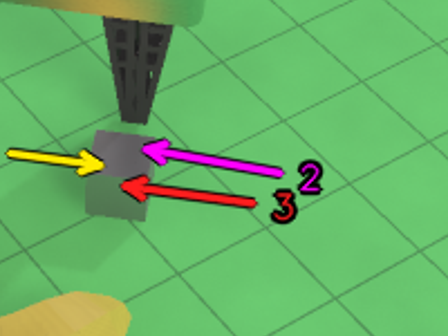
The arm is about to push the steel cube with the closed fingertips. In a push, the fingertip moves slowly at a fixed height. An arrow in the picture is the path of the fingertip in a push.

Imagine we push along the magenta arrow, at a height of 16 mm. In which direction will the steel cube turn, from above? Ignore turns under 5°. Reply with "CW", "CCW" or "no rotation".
CCW
